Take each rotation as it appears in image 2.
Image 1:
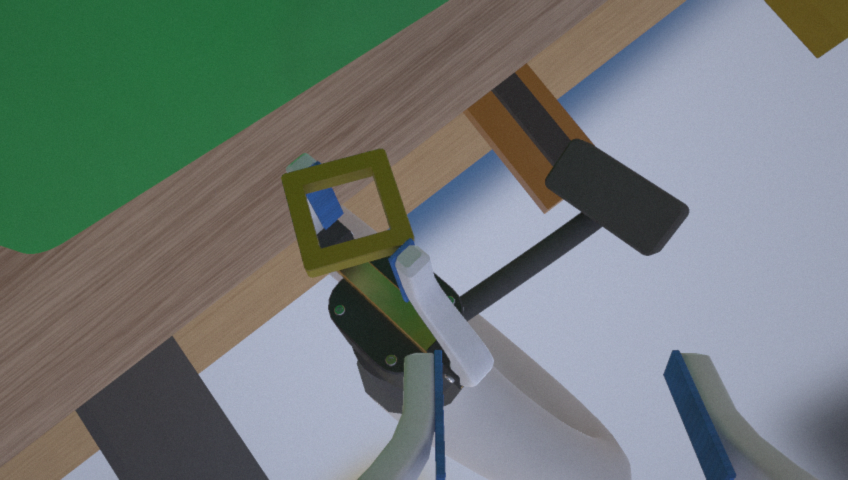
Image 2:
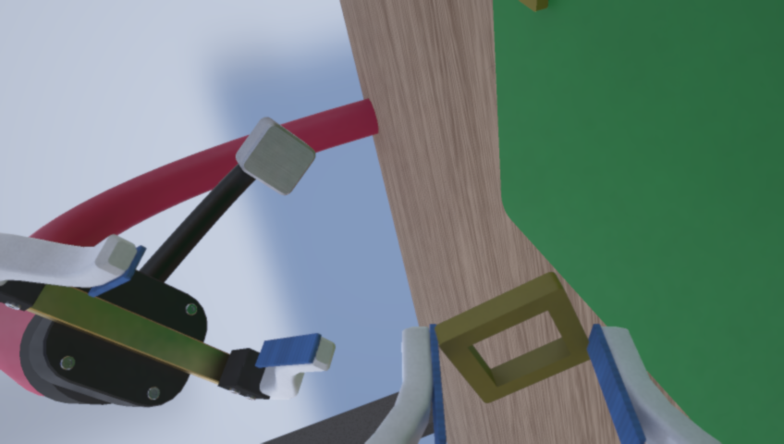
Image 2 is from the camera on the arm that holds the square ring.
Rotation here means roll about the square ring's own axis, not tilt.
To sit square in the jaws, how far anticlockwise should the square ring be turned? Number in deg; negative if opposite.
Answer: -28
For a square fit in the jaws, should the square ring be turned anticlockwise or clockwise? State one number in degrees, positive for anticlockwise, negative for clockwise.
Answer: -28
